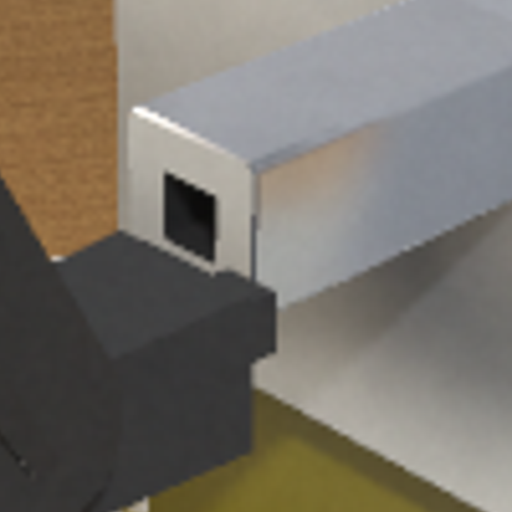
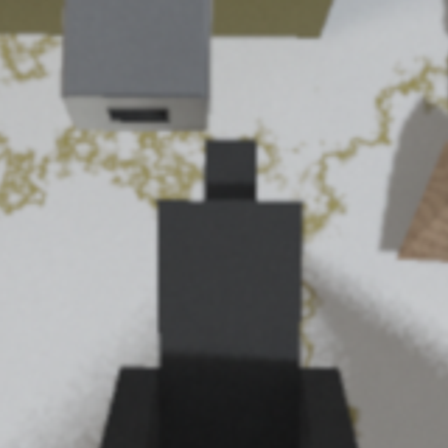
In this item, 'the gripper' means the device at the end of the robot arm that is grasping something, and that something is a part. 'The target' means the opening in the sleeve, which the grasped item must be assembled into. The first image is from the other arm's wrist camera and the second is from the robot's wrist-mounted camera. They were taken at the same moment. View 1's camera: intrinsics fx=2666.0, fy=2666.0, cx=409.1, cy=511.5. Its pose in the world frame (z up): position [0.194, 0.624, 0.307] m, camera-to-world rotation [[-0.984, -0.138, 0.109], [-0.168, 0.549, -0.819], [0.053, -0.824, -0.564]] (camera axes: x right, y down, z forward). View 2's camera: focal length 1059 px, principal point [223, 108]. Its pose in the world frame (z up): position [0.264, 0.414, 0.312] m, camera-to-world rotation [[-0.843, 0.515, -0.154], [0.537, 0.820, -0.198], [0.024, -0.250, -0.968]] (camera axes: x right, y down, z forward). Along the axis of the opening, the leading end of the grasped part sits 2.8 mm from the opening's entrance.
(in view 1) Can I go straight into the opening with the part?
No. Shift the part 11.5 mm toward the top of the picture and 6.9 mm further from the camera. Then slide it straight in.
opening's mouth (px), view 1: [189, 217]
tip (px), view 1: [252, 309]
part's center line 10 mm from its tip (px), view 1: [182, 342]
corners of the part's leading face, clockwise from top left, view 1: [228, 266], [278, 290], [277, 352], [228, 327]
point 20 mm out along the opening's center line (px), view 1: [45, 280]
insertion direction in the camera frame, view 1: [0.67, -0.39, 0.63]
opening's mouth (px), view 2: [139, 115]
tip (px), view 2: [230, 144]
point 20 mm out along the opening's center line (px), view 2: [135, 263]
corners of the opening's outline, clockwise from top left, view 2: [106, 107], [168, 108], [170, 122], [111, 122]
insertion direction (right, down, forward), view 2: [0.00, -0.97, 0.25]
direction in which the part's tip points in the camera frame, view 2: [0.01, -0.97, 0.26]
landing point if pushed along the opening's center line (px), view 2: [230, 124]
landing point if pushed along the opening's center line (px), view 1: [272, 300]
